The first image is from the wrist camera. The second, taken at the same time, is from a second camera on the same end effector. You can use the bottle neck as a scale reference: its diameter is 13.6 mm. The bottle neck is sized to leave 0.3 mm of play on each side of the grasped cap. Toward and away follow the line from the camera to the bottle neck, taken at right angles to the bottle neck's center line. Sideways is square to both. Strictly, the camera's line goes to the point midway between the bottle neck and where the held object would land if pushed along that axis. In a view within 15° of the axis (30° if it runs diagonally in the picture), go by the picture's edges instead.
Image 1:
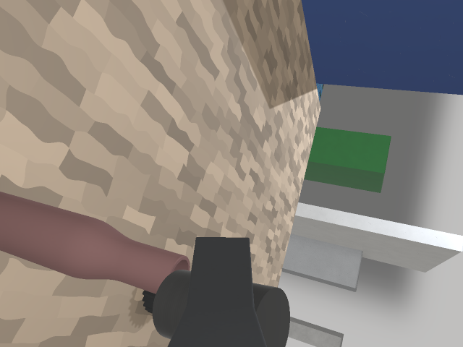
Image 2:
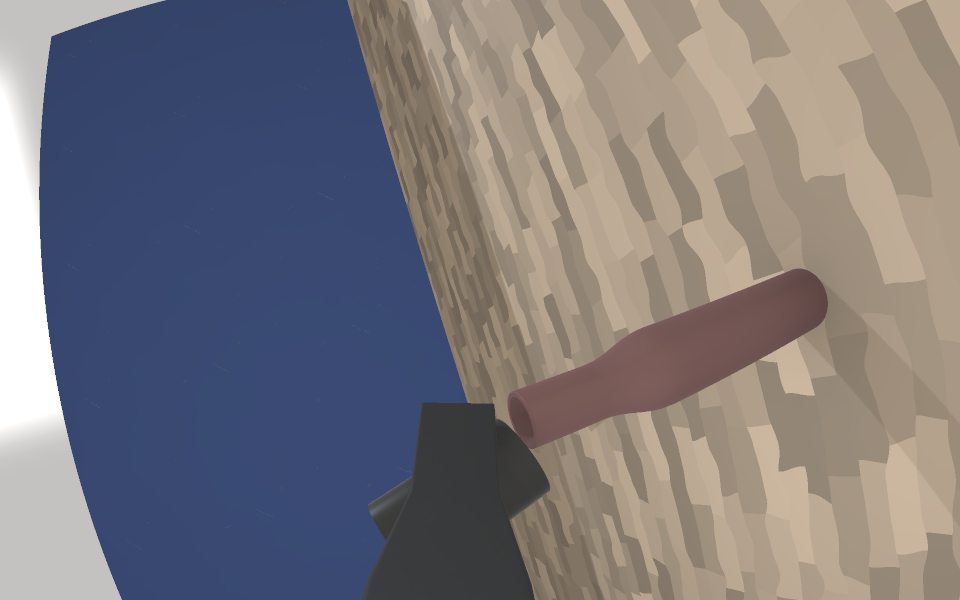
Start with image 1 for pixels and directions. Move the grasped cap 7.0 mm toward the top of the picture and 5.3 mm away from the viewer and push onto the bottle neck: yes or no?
No. Swing the grasped cap's back end 4 deg toward the bottom of the picture and 16 deg away from the viewer, pivoting on its leading end. Then make that move, and slide it straight on.
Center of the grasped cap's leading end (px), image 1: (176, 302)
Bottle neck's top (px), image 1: (179, 277)
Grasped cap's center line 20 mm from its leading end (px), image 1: (233, 317)
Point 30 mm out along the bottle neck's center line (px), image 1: (271, 307)
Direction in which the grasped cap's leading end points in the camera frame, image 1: [-0.81, 0.02, 0.58]
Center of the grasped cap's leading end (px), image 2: (522, 454)
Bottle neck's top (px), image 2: (521, 420)
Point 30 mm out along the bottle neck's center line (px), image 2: (390, 466)
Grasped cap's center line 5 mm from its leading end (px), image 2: (503, 469)
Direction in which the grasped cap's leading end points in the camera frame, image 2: [0.81, -0.52, 0.25]
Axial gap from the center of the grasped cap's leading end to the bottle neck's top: 4.3 mm
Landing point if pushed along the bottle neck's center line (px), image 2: (541, 447)
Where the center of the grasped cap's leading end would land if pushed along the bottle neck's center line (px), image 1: (163, 298)
